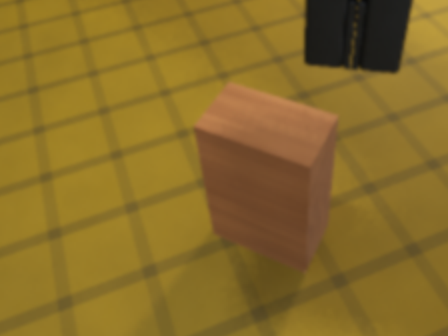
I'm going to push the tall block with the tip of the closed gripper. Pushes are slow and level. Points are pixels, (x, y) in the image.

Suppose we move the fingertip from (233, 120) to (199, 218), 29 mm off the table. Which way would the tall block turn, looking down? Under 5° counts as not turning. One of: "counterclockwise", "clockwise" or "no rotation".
counterclockwise

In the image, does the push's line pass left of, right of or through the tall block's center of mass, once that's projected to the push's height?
Left of it

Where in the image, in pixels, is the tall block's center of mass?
(268, 181)
